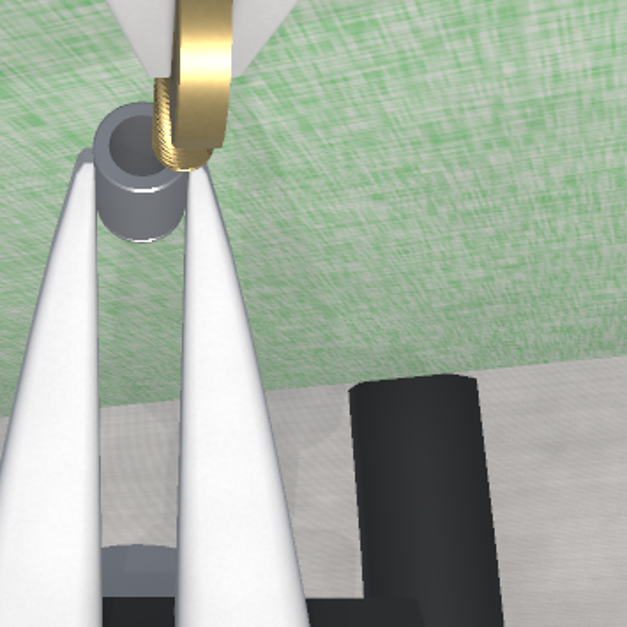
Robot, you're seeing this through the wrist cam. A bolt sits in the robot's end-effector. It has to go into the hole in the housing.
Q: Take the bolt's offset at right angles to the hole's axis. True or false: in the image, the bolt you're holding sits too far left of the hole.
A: False

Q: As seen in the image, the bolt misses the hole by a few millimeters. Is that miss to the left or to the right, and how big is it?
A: To the right, 6.4 mm
